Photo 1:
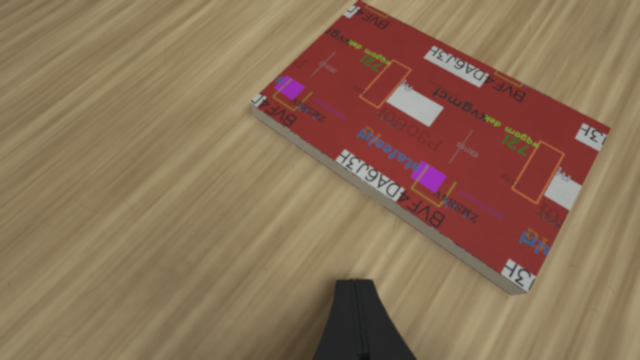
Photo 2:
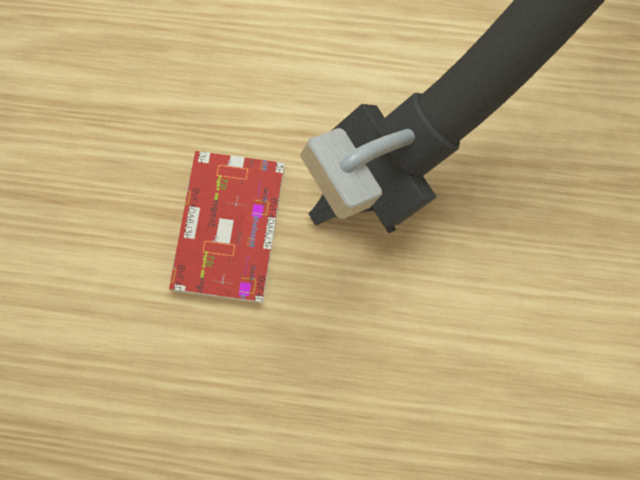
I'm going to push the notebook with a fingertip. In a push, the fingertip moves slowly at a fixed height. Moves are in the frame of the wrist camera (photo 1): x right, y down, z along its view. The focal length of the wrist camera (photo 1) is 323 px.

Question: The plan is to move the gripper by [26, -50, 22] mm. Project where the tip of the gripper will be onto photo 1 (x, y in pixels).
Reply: [402, 167]

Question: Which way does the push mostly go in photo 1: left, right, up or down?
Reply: up

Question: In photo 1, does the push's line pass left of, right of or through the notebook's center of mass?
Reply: Through it

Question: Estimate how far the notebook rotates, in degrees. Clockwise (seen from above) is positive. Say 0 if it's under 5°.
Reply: 0

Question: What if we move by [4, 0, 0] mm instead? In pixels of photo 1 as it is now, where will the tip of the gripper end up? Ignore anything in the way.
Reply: [363, 284]

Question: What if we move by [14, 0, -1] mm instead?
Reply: [386, 285]
